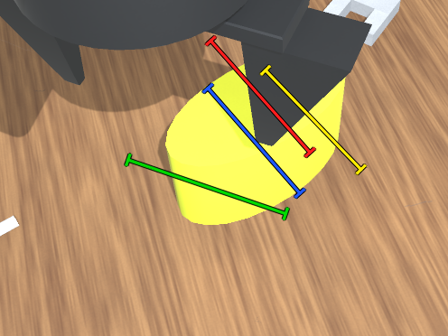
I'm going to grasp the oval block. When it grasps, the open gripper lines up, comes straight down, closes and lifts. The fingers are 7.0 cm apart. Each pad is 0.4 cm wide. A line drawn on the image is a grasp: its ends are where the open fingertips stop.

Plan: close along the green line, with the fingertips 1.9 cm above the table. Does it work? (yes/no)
no
